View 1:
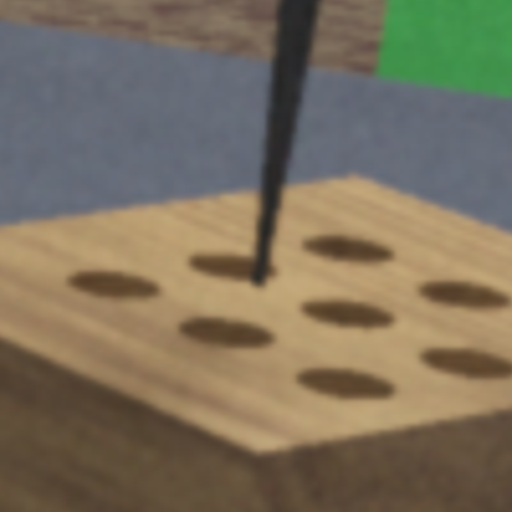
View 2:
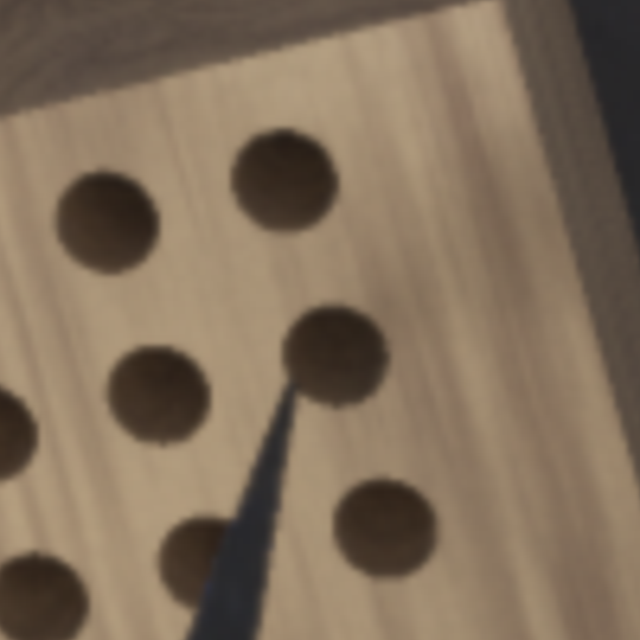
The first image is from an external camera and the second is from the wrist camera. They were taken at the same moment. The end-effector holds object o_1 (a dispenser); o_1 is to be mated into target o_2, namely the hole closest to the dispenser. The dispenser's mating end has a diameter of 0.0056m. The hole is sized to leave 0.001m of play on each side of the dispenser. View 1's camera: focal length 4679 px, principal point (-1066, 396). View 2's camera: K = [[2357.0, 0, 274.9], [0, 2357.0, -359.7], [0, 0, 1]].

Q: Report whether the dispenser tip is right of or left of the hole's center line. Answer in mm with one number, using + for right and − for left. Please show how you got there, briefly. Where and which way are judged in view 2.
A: Tip at (291, 388), hole at (335, 356)
Gap along the axis ≈ 3.5 mm
Pushed straight in, it lands at (297, 366)
Its miss has a component of 34.2 px left
Scale that way ≈ 14.45 px/mm
Offset = 34.2 / 14.45 = 2.4 mm
=> -2.4
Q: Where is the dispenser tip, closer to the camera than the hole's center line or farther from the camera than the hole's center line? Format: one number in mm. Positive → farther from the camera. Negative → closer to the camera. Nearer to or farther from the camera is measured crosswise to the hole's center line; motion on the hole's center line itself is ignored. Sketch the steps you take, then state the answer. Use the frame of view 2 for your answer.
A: View 2: tip at (291, 388), hole at (335, 356)
View 1: tip at (258, 285), hole at (226, 333)
Let g be the gap along the axis, d the offset away from view 2's camera, and s the offset to the right in view 2
s ≈ -2.4 mm
In view 2 it looks 2.8 mm out along the axis: 0.42 g + 0.91 d + 0.02 s = 2.8
In view 1 it looks 4.0 mm out along the axis: 0.95 g + 0.29 d - 0.08 s = 4.0
Solving: g = 3.6 mm, d = 1.5 mm
=> 1.5
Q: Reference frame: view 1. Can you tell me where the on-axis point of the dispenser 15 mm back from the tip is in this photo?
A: (284, 102)
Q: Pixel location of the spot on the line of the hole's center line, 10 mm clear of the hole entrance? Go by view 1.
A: (244, 211)
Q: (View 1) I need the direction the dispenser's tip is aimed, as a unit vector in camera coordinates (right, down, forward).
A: [-0.04, 0.94, 0.33]
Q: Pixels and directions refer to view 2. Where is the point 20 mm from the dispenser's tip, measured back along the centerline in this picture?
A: (251, 534)
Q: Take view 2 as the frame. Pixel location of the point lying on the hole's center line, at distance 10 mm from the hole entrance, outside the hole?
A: (319, 421)
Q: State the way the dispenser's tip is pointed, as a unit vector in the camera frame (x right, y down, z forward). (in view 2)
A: [0.13, -0.12, 0.98]
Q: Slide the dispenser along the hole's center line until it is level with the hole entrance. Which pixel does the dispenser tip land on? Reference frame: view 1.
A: (251, 328)
